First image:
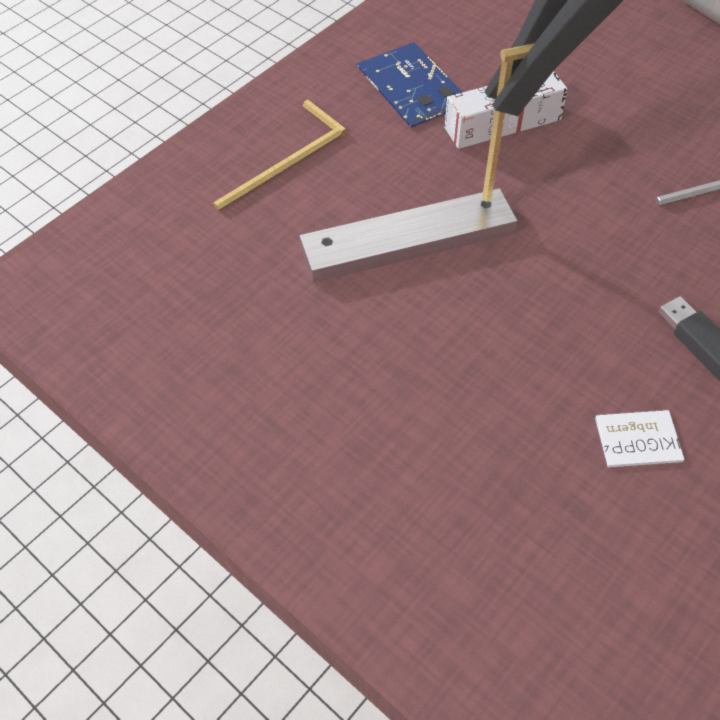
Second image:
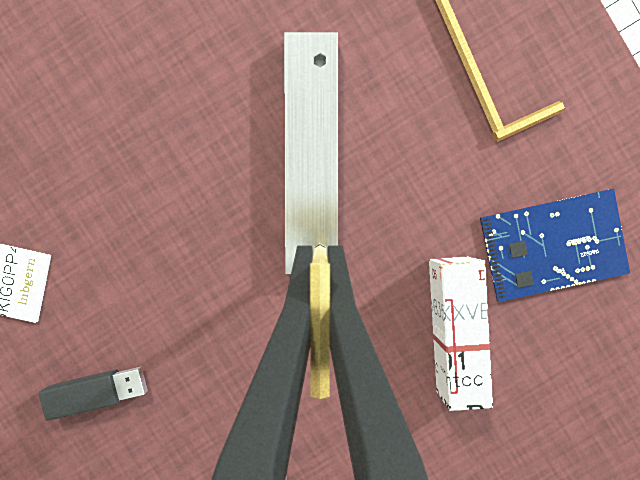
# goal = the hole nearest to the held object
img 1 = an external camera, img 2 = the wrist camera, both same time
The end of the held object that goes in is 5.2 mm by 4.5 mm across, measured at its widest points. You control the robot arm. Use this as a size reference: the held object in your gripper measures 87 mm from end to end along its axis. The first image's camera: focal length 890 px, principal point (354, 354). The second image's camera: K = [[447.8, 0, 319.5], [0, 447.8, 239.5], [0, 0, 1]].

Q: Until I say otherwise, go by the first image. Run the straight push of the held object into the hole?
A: Yes. It's lined up and straight, so push it straight in.
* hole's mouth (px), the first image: (486, 203)
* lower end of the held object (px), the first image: (486, 198)
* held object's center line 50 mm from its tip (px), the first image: (498, 119)
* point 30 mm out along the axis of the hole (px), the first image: (492, 159)
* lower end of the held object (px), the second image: (319, 251)
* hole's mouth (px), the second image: (319, 250)
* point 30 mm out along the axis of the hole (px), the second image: (319, 255)
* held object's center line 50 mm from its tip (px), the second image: (319, 261)
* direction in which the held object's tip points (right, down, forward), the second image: [0.00, -0.04, 1.00]
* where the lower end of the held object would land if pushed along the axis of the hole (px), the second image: (320, 250)
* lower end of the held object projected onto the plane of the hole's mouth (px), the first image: (486, 203)
